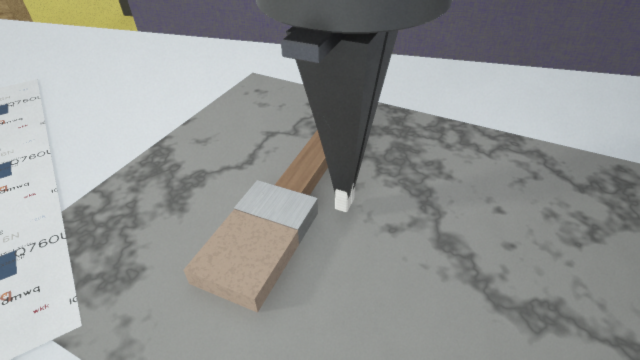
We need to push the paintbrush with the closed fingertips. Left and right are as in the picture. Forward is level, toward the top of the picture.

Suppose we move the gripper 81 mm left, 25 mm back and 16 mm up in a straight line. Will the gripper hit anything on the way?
Yes
